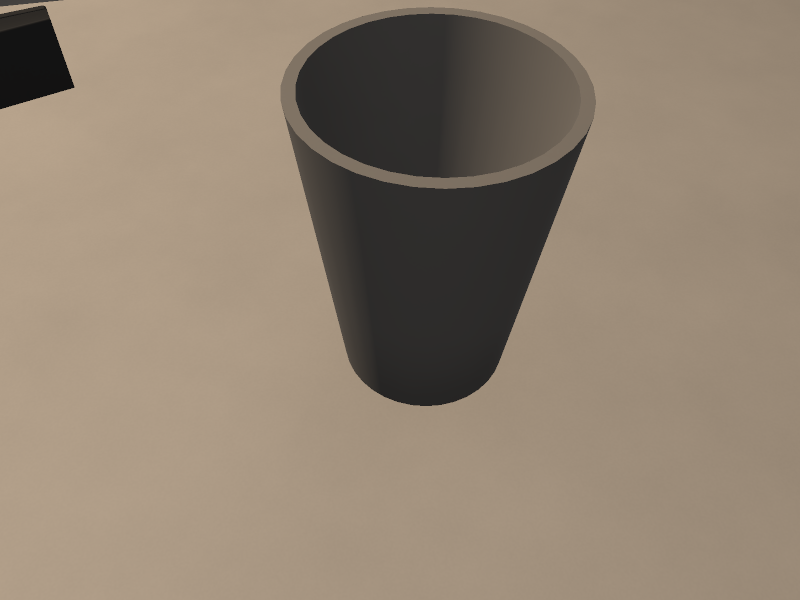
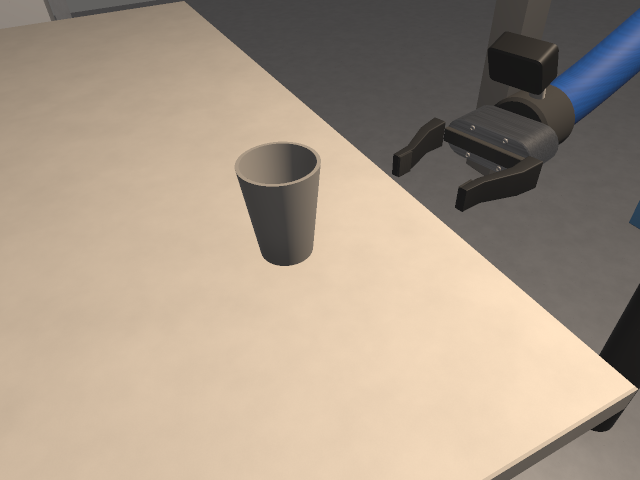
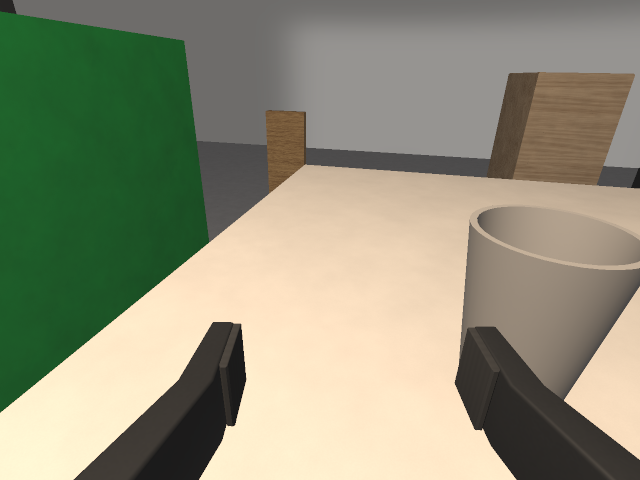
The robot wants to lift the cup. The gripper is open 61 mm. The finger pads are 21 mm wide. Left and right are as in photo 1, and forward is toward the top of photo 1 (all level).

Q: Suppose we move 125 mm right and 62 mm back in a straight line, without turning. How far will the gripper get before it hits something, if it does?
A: About 70 mm
